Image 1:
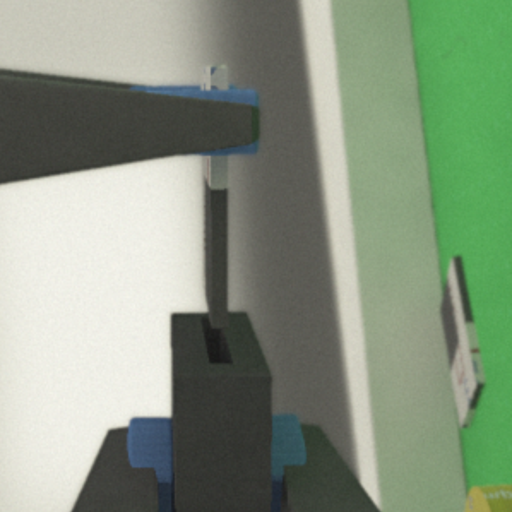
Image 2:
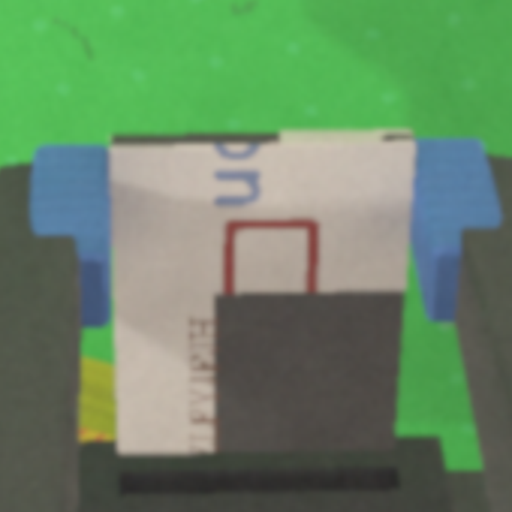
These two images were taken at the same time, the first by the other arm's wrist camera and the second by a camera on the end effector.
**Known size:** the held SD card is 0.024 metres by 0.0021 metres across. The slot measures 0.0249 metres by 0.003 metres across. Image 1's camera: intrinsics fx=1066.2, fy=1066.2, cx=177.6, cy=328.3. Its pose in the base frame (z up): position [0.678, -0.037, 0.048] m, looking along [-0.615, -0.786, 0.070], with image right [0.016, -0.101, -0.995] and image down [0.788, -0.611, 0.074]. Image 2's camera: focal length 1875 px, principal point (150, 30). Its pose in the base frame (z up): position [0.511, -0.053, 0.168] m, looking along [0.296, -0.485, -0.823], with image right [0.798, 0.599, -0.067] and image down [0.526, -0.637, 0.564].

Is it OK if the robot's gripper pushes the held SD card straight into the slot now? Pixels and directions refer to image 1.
Yes. It's lined up and straight, so push it straight in.
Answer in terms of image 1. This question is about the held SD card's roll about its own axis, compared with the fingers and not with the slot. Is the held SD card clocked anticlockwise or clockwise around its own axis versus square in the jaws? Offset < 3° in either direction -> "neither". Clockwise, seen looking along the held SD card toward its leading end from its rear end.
neither
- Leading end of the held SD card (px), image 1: (214, 307)
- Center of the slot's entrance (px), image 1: (215, 338)
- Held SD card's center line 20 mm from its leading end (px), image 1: (213, 159)
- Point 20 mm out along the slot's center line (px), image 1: (215, 192)
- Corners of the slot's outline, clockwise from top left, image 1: (200, 317), (220, 317), (233, 363), (209, 363)
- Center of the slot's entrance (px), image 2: (258, 480)
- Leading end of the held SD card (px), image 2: (255, 444)
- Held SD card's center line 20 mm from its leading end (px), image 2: (259, 260)
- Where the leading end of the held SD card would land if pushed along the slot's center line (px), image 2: (255, 481)
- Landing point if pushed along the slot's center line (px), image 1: (214, 338)
